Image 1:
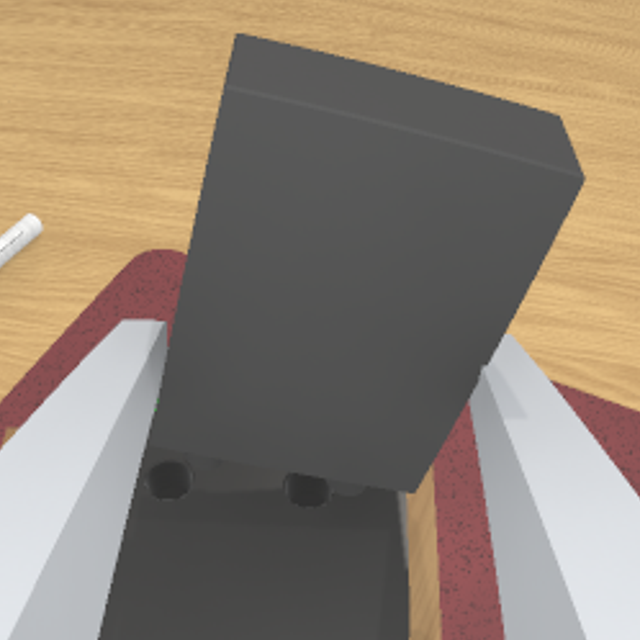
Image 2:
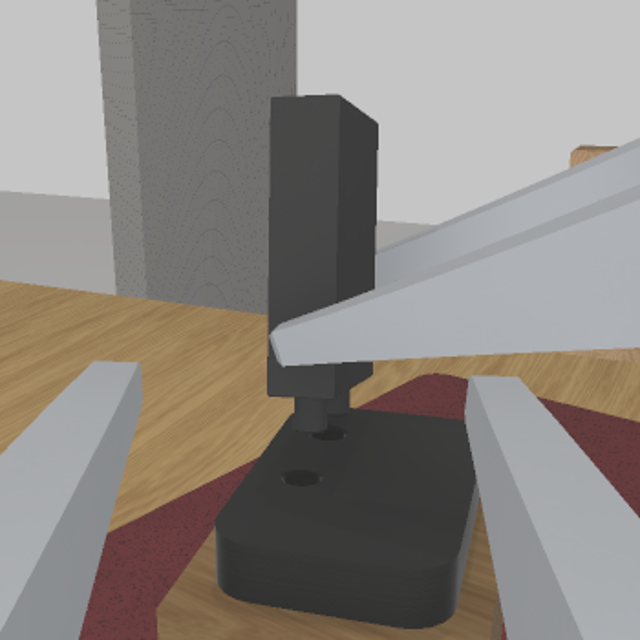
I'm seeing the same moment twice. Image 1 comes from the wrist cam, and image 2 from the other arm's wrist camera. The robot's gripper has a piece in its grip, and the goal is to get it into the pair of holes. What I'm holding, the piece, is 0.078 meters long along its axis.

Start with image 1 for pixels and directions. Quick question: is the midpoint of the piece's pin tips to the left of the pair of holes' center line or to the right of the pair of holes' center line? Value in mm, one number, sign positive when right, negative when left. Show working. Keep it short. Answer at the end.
Tip at (274, 468), pair of holes at (238, 483)
Gap along the axis ≈ 5.9 mm
Pushed straight in, it lands at (274, 486)
Its miss has a component of 36.2 px right
Scale that way ≈ 5.27 px/mm
Offset = 36.2 / 5.27 = 6.9 mm
=> 6.9
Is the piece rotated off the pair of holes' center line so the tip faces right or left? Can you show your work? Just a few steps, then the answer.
Tip at (274, 468)
50 mm back along its center line: (350, 263)
If it were straight, that would be at (272, 263)
The difference has a component of 79.1 px right
At about 6.89 px/mm, that's 79.1 / 6.89 = 11.5 mm
Its upper end leans asin(11.5 / 50) = 13° that way, so its tip points left
=> Left
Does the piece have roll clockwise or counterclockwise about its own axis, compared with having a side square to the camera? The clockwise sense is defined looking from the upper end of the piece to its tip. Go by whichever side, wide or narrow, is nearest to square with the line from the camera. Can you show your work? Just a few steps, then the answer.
Across its tip, its midline runs from (182, 450) to (364, 484)
Square to the camera, that would run from (187, 435) to (362, 500)
So it's rolled about 13° counterclockwise
=> Counterclockwise
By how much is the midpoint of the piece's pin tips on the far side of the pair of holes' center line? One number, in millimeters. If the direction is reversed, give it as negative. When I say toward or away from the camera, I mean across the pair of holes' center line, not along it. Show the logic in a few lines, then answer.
Image 1: tip at (274, 468), pair of holes at (238, 483)
Image 2: tip at (323, 421), pair of holes at (315, 453)
Let g be the gap along the axis, d the offset away from image 1's camera, and s the offset to the right in image 1
s ≈ 6.9 mm
In image 1 it looks 2.3 mm out along the axis: 0.57 g + 0.82 d - 0.03 s = 2.3
In image 2 it looks 8.1 mm out along the axis: 0.91 g + 0.06 d + 0.42 s = 8.1
Solving: g = 5.8 mm, d = -1.0 mm
=> -1.0
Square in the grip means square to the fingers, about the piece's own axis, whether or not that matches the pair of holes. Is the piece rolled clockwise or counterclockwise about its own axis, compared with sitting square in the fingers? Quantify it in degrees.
0 deg
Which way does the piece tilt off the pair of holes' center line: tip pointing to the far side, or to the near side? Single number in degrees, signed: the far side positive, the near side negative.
-1
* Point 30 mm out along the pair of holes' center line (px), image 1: (231, 379)
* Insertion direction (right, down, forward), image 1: [0.01, 0.71, 0.71]
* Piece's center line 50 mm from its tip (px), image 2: (326, 225)
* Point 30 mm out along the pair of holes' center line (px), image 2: (316, 340)
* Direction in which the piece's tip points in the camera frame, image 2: [-0.01, 0.99, 0.12]
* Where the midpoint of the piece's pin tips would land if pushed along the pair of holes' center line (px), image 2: (323, 442)
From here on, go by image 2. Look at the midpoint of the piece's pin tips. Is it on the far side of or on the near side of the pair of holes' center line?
Far side
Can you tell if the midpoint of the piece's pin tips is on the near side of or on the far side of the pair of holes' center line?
Far side
